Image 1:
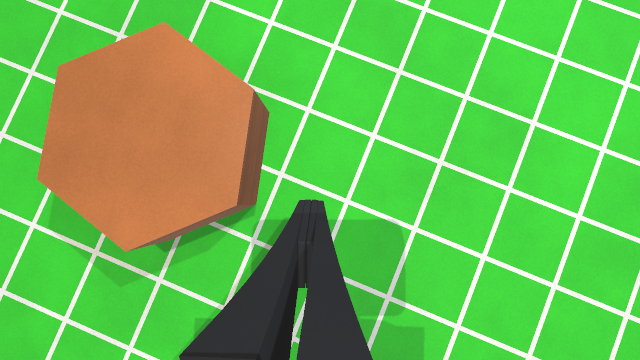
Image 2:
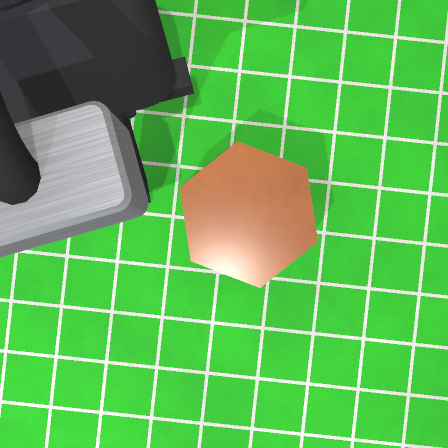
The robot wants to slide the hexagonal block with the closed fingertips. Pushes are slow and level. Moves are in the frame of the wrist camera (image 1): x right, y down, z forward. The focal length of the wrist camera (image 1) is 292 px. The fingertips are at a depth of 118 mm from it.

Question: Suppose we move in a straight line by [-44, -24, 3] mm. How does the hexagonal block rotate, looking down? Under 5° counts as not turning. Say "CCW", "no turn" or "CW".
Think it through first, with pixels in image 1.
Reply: The push goes from [311, 218] to [205, 160].
In image 1, it goes mostly left.
The center of mass is at [167, 141]. Projected to the push's height, it's at [177, 145].
The push's line passes through the center of mass.
Pushing left, through the center of mass, slides it with almost no turn.
Answer: no turn
